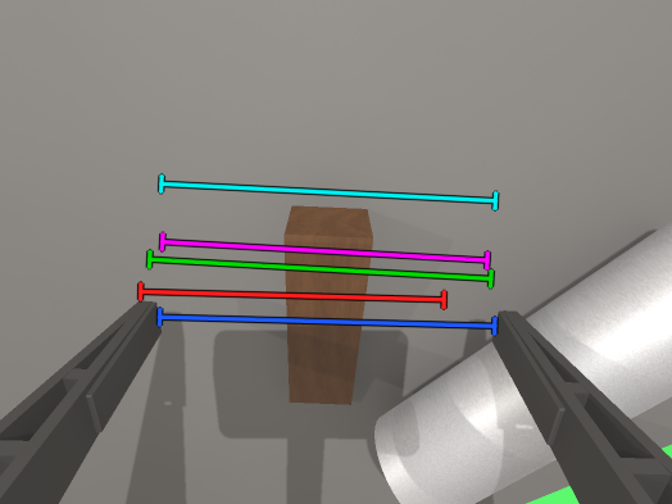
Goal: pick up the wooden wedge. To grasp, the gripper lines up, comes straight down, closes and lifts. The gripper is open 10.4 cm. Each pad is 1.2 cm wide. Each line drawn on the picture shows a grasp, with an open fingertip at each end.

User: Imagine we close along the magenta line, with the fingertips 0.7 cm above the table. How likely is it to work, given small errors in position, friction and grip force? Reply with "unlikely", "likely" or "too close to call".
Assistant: likely
